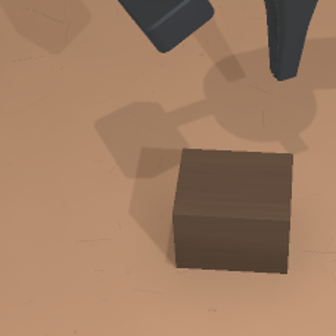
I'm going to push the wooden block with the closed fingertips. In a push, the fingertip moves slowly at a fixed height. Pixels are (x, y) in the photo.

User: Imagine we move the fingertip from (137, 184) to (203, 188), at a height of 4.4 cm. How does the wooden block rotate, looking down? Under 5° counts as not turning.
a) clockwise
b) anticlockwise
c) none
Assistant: c
